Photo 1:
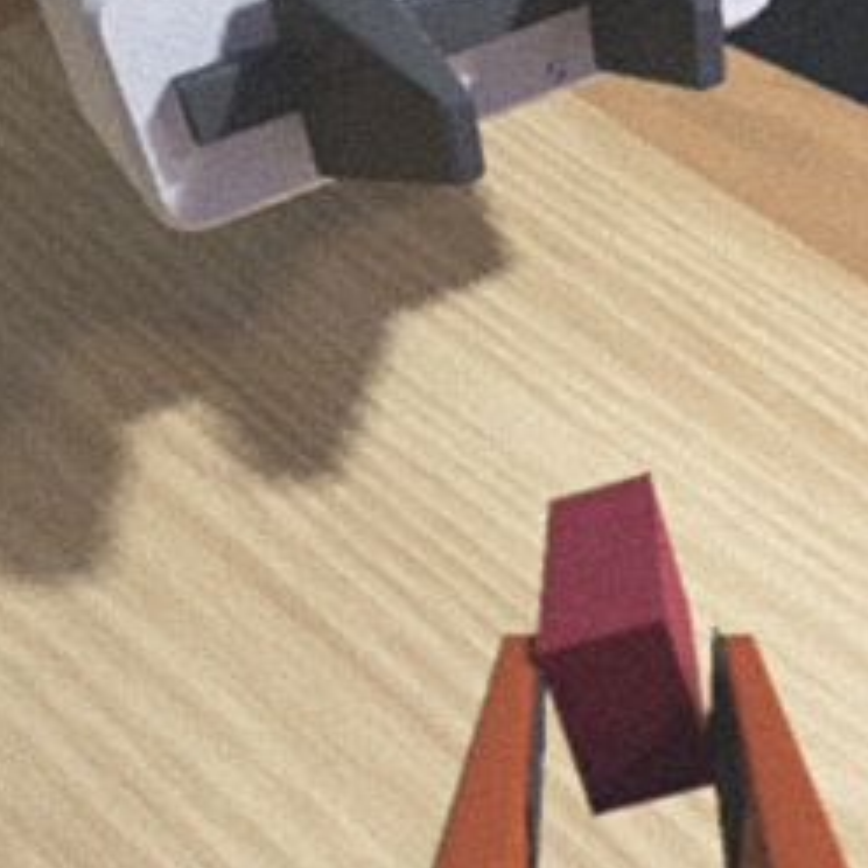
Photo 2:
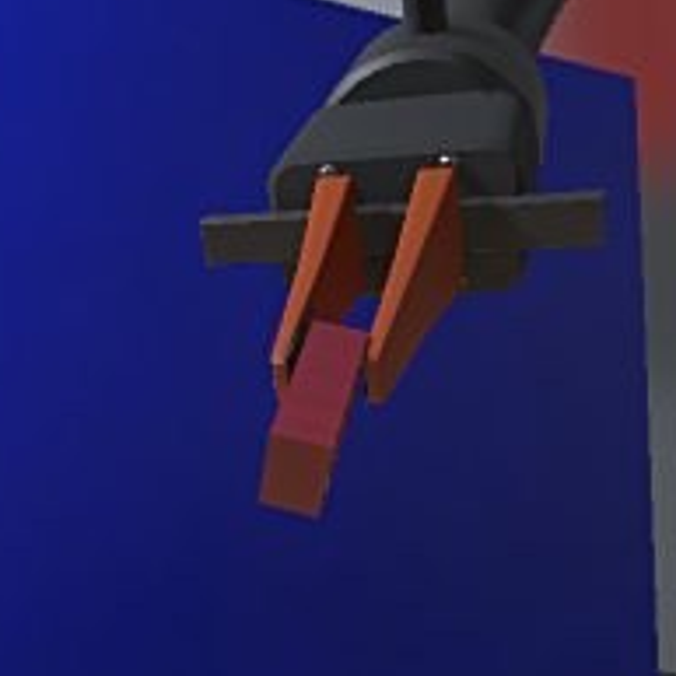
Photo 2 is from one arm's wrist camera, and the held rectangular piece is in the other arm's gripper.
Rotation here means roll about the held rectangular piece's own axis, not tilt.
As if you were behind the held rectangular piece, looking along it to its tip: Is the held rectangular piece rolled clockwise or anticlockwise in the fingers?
Anticlockwise

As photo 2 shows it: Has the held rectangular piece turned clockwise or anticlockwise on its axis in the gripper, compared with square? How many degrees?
17 deg clockwise

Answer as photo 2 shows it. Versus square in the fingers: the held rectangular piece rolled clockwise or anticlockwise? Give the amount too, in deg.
17 deg clockwise

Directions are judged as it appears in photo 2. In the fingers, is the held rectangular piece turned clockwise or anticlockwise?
Clockwise

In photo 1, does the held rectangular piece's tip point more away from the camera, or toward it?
Away
